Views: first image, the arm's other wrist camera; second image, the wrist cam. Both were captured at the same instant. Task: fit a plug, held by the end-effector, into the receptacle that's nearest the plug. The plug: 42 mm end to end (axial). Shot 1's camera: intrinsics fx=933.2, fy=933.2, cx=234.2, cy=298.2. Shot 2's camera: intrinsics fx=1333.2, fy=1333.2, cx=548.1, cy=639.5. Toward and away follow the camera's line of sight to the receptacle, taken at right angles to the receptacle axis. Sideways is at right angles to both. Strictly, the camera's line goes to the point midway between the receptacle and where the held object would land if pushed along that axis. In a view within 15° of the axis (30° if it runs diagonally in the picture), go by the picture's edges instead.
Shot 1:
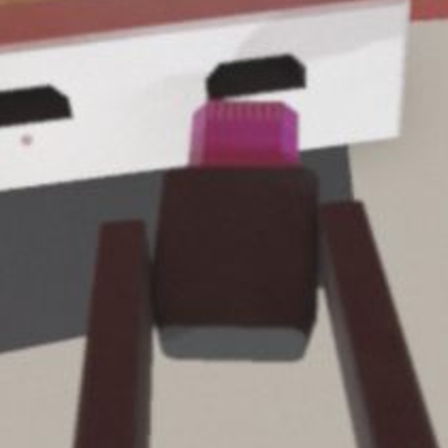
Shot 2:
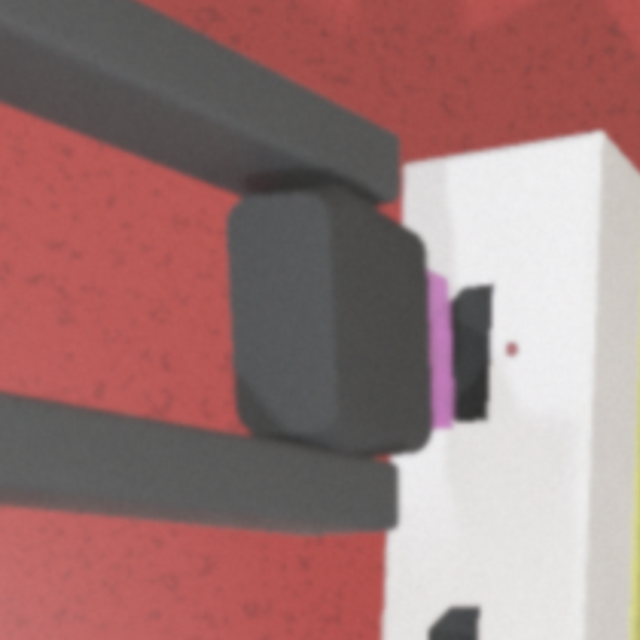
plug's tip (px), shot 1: (246, 115)
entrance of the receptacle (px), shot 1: (255, 76)
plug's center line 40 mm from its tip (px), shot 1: (232, 332)
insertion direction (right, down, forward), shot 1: [-0.14, -0.68, 0.72]
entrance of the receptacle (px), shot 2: (465, 354)
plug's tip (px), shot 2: (422, 356)
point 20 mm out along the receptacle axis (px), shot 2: (378, 303)
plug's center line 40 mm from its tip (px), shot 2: (289, 317)
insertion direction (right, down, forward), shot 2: [0.42, 0.08, 0.91]
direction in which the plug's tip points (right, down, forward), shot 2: [0.19, -0.12, 0.97]
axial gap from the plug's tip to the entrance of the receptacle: 0.0107 m
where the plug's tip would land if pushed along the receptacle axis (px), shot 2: (466, 380)
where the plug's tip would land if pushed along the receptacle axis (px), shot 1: (236, 80)
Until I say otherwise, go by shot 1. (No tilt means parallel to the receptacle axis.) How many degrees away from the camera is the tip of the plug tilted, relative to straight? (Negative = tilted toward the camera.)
-11.3°
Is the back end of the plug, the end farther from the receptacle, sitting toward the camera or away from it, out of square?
Away from it
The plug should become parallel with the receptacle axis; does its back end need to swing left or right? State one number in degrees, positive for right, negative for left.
14.0
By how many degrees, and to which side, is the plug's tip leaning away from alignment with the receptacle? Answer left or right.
14.0 degrees, right
